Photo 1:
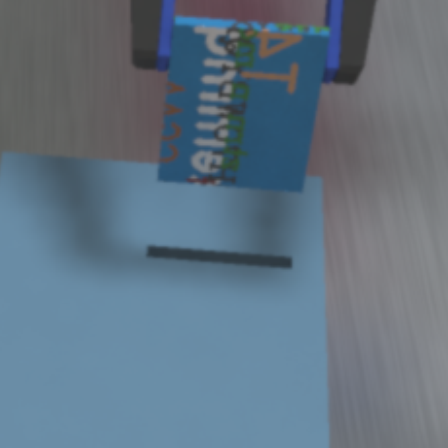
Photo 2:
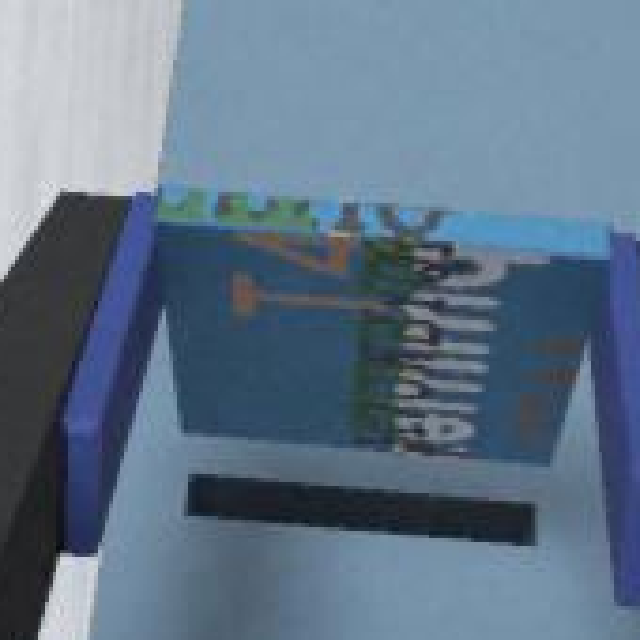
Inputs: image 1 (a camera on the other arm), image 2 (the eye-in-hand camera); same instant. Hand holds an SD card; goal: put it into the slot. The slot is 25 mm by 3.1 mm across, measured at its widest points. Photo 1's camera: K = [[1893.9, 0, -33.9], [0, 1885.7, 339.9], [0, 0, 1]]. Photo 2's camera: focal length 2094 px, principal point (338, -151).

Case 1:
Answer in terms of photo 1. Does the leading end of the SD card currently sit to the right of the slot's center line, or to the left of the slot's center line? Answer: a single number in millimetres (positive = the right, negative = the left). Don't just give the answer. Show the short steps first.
Leading end at (229, 183), slot at (219, 256)
Gap along the axis ≈ 16.2 mm
Pushed straight in, it lands at (219, 255)
Its miss has a component of 0.1 px to the right
Scale that way ≈ 5.86 px/mm
Offset = 0.1 / 5.86 = 0.0 mm
Answer: 0.0
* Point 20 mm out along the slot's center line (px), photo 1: (231, 167)
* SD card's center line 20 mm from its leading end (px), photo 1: (243, 87)
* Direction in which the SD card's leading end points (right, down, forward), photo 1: [-0.01, 0.71, 0.71]
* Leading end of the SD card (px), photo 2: (366, 435)
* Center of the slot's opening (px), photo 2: (361, 509)
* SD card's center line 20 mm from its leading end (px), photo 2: (376, 312)
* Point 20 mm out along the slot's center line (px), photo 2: (369, 408)
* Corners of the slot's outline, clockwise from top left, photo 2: (190, 472), (536, 503), (535, 547), (184, 515)
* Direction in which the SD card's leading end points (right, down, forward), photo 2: [-0.02, 0.58, 0.81]
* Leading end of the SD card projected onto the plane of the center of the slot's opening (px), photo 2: (360, 514)
